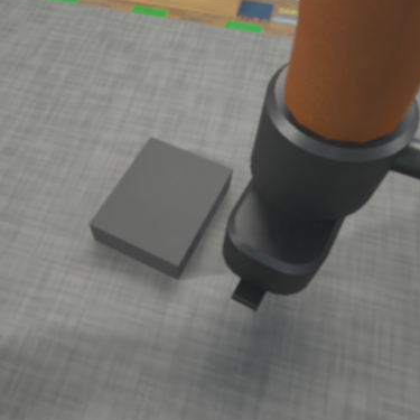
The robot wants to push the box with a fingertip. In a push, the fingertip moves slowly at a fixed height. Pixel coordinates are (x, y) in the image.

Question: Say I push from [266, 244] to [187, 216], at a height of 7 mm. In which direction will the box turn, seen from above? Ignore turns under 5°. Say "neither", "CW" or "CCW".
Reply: neither

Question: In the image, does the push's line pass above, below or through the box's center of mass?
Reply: Through it

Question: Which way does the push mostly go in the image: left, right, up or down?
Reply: left
